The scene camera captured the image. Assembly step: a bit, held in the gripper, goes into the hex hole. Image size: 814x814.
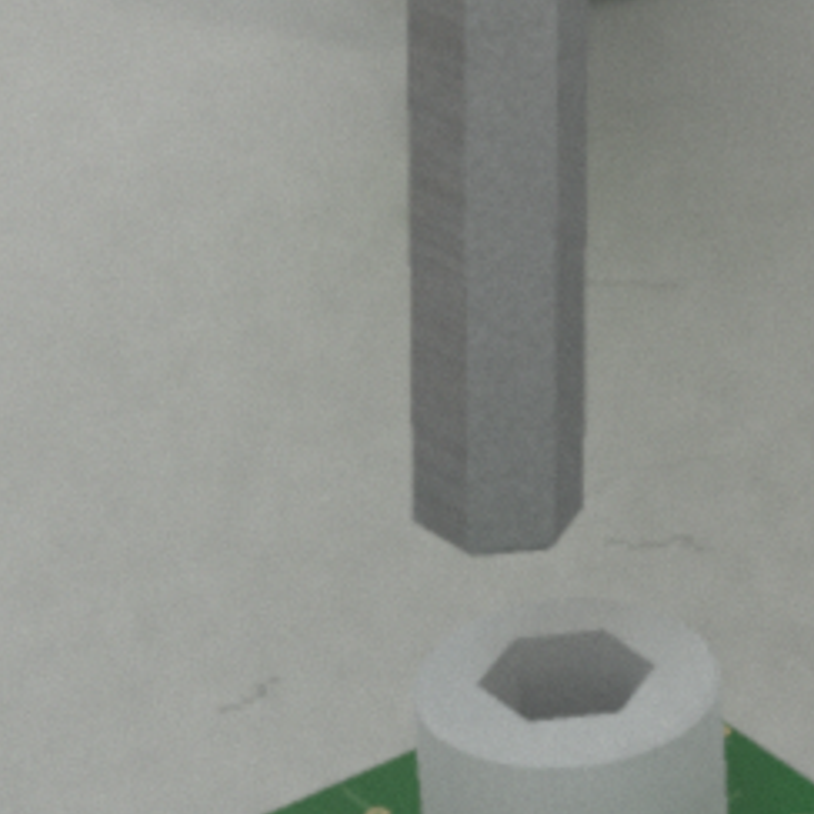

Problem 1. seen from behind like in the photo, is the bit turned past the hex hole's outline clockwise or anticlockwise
anticlockwise

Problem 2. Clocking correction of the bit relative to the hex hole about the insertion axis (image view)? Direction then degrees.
CW 5 deg

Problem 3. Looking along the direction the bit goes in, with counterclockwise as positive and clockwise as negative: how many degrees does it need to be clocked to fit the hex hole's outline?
-5°

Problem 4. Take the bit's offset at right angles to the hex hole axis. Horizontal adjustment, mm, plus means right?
3.0 mm

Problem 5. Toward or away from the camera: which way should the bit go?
Away from the camera

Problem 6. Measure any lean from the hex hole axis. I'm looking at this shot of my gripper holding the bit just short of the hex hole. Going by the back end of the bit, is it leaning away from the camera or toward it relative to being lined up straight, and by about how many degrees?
Away from the camera, 2°

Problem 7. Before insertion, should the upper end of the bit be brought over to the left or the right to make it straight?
left

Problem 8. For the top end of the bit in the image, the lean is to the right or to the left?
right
